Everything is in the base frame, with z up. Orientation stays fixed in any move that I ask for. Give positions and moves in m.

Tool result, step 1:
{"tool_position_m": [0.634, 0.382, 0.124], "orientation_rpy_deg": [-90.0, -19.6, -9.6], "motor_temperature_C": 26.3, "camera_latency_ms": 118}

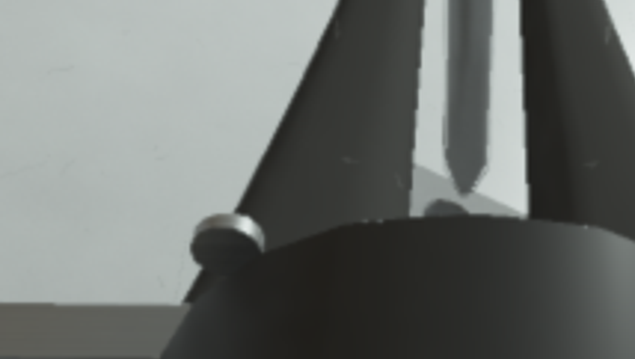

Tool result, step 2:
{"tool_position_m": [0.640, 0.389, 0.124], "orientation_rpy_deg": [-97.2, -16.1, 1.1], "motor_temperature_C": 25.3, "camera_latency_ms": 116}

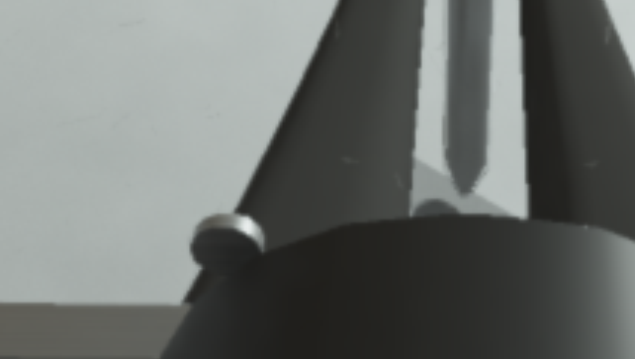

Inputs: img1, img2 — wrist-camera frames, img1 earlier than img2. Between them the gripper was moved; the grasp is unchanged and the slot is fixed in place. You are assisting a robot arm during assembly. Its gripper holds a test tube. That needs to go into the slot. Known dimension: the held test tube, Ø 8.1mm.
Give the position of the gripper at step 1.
[0.634, 0.382, 0.124]
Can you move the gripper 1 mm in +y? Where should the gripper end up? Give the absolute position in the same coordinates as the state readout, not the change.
[0.640, 0.390, 0.124]
